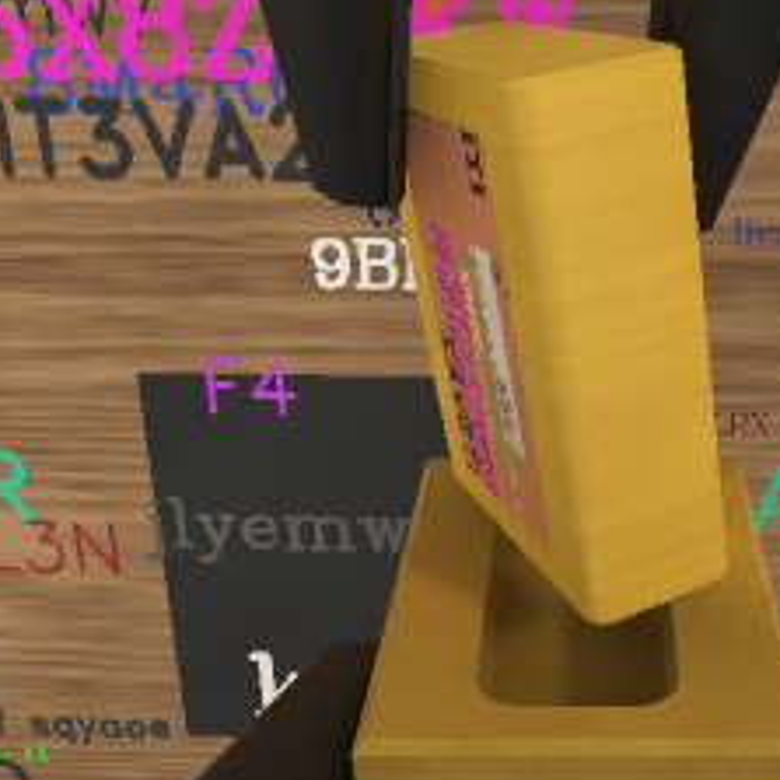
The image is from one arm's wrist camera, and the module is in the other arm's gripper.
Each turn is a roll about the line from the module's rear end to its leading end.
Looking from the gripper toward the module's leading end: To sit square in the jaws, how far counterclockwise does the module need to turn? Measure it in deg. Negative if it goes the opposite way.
-26
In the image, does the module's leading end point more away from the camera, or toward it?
away
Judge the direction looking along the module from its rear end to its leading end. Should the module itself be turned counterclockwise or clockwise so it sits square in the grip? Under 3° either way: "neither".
clockwise
